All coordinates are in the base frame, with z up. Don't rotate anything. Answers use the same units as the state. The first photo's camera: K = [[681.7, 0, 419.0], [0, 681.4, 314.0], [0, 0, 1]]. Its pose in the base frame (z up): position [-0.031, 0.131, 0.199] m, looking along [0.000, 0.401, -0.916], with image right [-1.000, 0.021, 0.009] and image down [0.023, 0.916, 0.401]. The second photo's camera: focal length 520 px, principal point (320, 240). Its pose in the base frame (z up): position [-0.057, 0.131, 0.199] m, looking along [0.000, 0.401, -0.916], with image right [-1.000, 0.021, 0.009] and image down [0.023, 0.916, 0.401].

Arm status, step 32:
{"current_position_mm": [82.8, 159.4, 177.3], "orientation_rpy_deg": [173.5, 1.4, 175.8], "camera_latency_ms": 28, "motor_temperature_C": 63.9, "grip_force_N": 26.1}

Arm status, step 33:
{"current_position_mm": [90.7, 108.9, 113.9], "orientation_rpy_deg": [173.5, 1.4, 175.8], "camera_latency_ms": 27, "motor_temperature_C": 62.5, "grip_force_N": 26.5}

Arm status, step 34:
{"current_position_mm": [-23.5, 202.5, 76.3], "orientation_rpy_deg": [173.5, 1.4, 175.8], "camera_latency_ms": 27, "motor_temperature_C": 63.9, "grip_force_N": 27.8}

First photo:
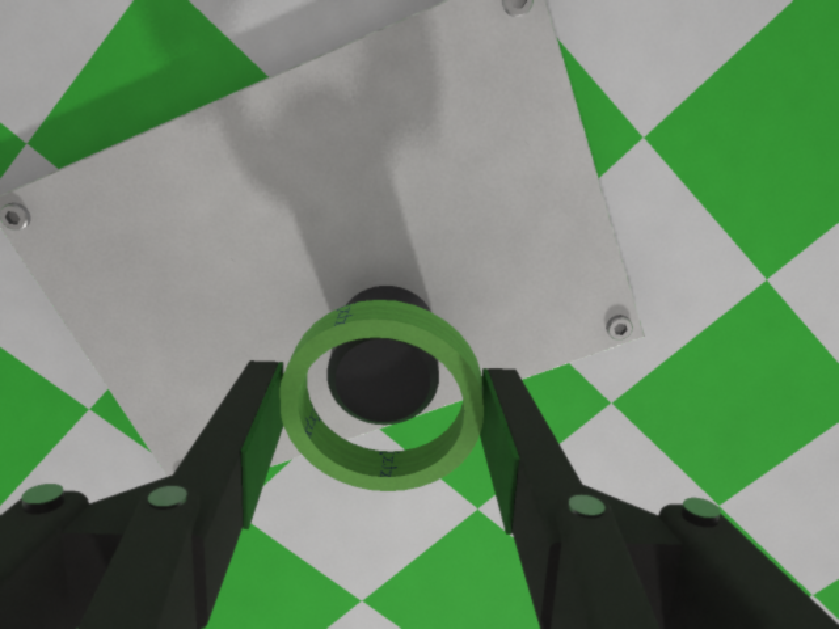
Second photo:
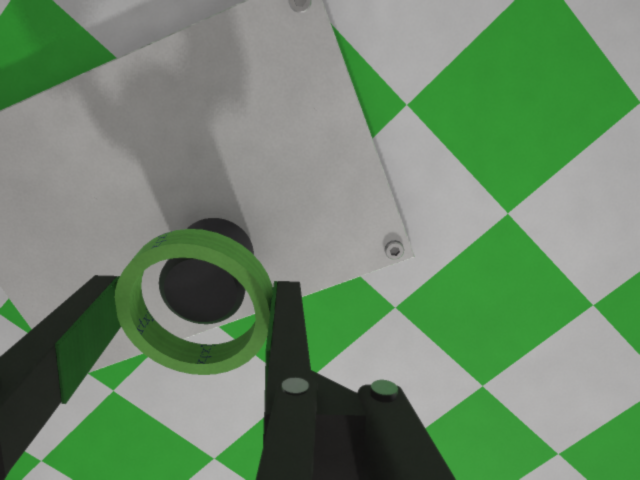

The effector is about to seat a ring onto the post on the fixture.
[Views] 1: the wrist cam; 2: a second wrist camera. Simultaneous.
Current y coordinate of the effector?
202.5

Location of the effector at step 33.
[90.7, 108.9, 113.9]
